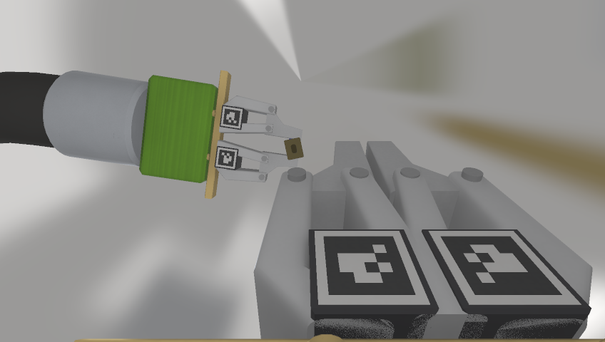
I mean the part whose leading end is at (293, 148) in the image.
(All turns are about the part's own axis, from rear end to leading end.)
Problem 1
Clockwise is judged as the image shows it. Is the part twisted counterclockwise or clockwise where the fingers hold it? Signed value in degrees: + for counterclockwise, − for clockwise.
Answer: 20
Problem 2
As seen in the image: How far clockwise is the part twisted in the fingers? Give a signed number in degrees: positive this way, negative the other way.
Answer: -20
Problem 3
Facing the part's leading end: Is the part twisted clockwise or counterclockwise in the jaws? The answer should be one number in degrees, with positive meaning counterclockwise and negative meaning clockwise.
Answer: 20
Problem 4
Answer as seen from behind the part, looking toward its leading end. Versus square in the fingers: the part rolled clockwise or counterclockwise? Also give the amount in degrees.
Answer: clockwise, 20°
